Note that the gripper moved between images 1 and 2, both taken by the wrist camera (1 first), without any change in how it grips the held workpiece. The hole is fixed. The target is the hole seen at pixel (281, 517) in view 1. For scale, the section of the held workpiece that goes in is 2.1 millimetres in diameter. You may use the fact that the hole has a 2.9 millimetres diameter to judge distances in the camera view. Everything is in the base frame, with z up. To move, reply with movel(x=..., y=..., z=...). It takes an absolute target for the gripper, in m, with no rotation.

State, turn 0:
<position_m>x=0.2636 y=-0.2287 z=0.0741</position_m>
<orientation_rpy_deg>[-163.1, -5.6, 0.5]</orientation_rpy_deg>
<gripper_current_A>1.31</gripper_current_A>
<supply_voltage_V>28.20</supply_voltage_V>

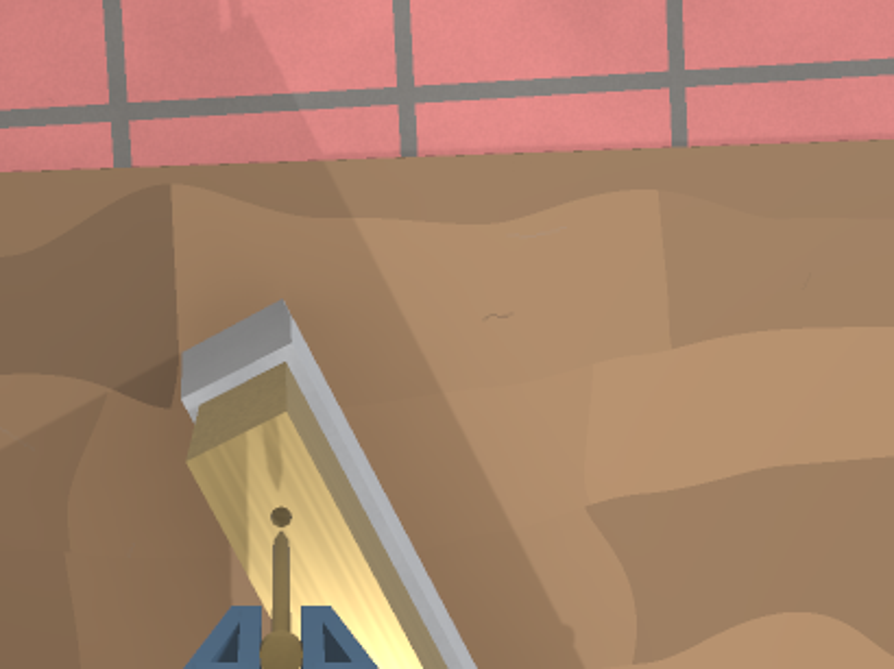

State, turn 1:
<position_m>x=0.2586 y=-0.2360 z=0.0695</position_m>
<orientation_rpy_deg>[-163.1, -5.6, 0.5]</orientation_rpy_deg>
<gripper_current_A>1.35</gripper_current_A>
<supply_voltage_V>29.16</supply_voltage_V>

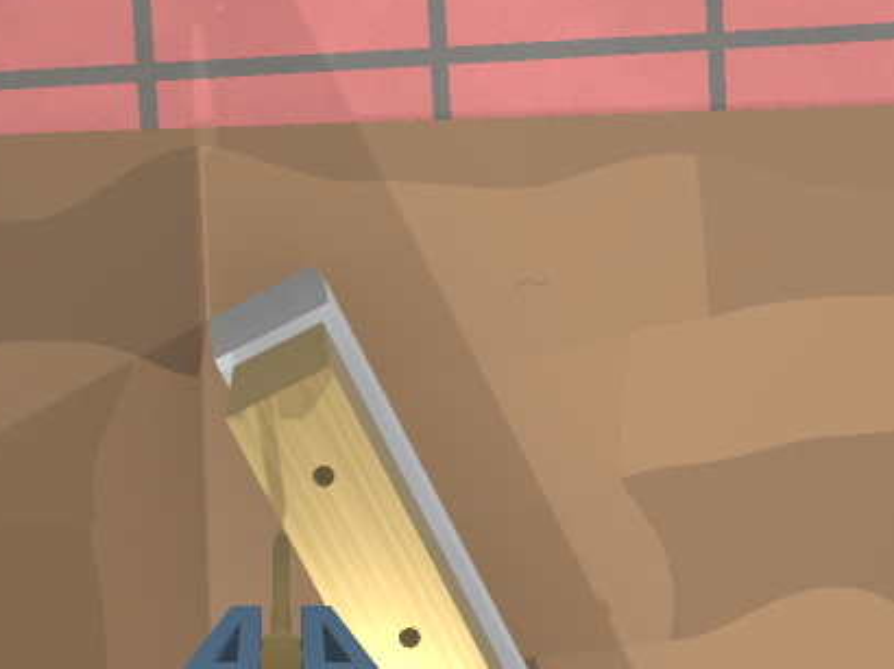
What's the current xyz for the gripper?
x=0.2586 y=-0.2360 z=0.0695
